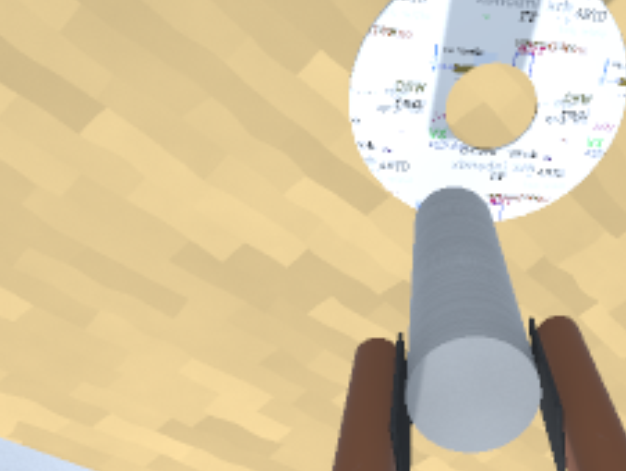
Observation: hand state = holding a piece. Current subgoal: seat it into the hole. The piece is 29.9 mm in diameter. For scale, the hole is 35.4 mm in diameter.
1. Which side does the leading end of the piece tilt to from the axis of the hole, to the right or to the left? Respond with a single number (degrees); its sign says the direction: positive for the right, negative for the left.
+1
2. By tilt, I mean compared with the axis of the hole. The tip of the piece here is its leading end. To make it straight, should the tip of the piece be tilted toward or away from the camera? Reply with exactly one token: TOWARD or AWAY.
TOWARD
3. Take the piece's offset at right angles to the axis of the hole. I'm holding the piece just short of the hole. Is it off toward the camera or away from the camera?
It's off away from the camera.
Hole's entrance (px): (492, 108)
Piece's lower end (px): (453, 224)
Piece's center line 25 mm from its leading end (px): (456, 247)
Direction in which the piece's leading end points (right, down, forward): [-0.08, -0.38, 0.92]
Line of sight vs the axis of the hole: 28°
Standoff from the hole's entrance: 20 mm
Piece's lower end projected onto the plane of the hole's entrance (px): (446, 197)
